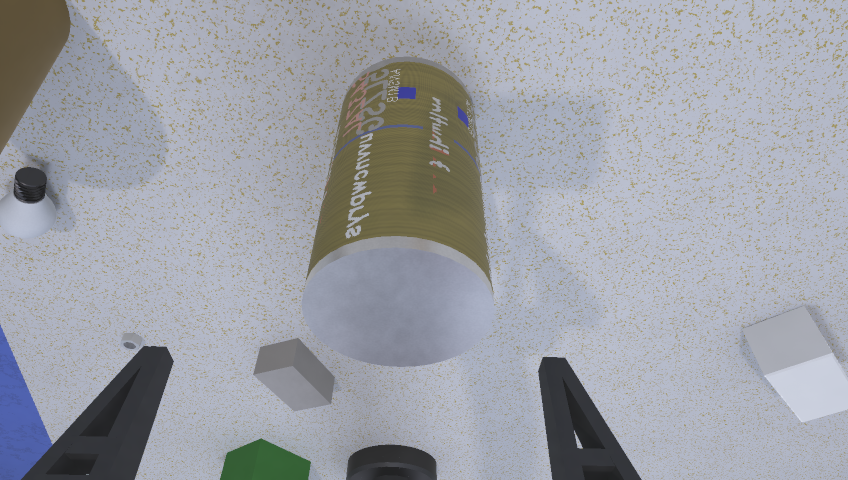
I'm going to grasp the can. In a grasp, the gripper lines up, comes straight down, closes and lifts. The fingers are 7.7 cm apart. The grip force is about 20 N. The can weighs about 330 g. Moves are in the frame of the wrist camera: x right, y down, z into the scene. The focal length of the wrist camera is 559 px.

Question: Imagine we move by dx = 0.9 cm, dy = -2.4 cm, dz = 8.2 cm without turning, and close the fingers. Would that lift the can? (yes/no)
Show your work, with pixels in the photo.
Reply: Open fingertips: (299, 240) and (516, 246)
Their height above the table: 10.1 cm
Way in: clear.
The fingers overlap it by 2.1 cm from their tips.
Width at the pads: 6.2 cm
Once gripped, the pads press on it about 15° from head-on.
Weight: about 330 g
Center of mass: (404, 198), 1.4 cm horizontally from the middle of where it's gripped
The pads can hold that.
Answer: yes
